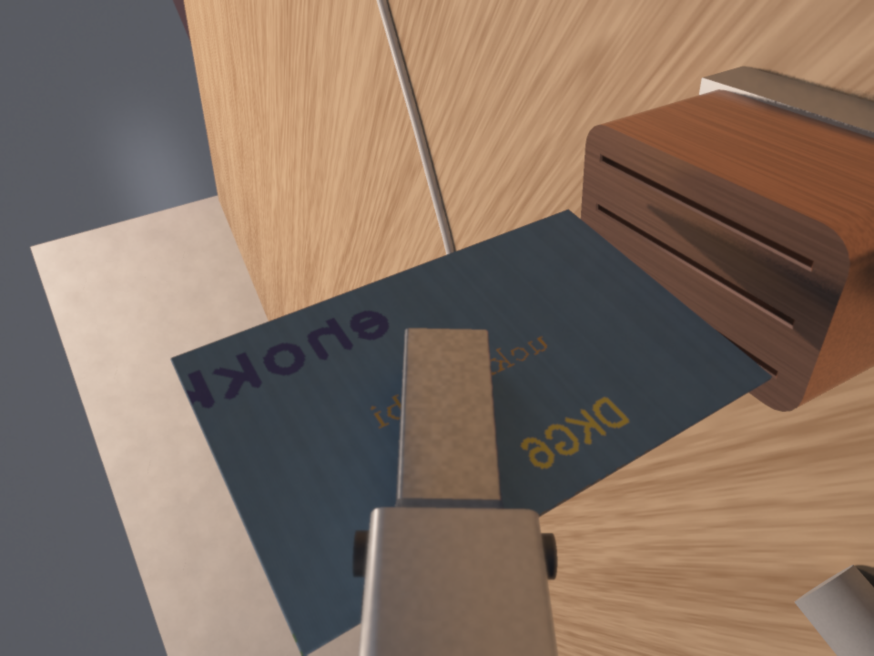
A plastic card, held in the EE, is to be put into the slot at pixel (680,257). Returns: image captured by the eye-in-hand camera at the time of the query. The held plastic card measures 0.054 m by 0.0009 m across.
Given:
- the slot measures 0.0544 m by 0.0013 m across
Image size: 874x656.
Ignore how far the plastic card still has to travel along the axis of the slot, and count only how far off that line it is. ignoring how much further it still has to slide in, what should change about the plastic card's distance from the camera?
make it farther
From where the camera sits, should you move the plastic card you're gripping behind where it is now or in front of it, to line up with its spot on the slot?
Behind
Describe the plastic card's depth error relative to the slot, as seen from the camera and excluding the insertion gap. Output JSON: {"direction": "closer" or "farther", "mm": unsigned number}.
{"direction": "closer", "mm": 5.9}
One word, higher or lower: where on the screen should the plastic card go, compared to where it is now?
higher
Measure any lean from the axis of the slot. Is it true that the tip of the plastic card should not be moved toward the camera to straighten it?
No
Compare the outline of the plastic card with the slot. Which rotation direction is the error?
Clockwise
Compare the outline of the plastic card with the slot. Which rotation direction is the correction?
Counterclockwise
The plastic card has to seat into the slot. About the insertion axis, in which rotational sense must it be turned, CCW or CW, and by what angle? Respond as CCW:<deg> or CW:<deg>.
CCW:10.6
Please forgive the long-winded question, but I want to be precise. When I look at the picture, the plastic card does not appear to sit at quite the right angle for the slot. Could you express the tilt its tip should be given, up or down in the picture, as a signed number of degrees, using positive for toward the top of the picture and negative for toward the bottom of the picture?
-1.9°
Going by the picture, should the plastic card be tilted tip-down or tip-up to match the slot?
tip-down
